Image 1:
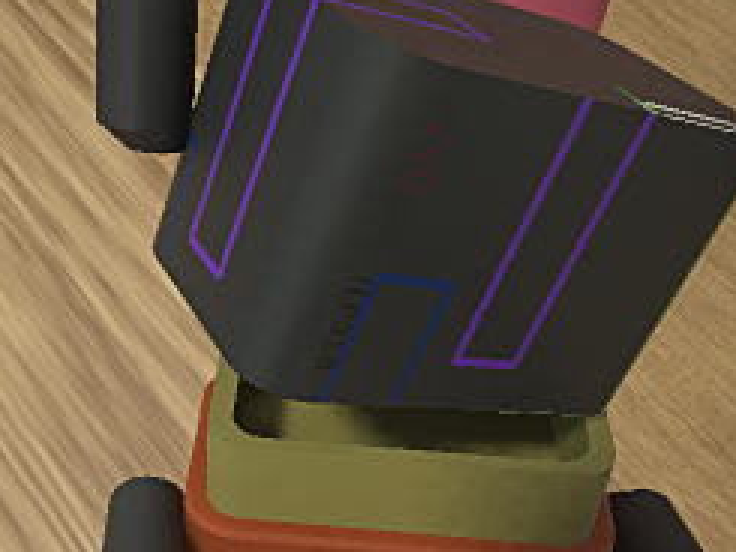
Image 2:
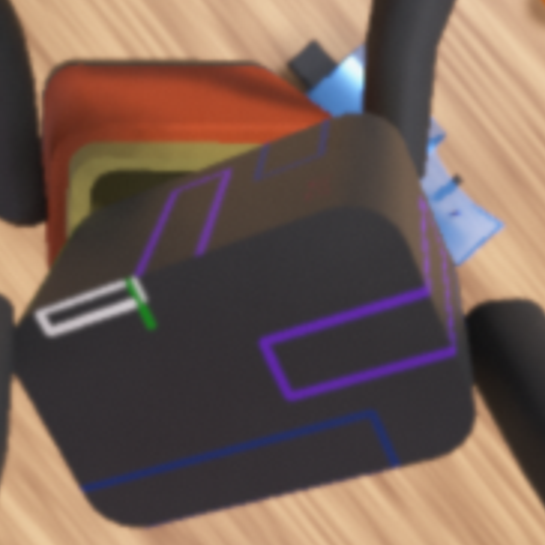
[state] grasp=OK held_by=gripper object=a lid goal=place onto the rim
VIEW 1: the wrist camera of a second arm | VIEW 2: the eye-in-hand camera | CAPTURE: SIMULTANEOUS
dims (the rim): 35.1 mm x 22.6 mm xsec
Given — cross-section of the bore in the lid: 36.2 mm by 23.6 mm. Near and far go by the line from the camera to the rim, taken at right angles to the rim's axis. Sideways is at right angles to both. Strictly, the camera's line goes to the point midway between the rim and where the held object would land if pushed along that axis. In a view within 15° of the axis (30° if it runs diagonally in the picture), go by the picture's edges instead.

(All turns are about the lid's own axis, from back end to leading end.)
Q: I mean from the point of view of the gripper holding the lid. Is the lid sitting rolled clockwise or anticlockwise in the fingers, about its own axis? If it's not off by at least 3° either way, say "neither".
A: anticlockwise
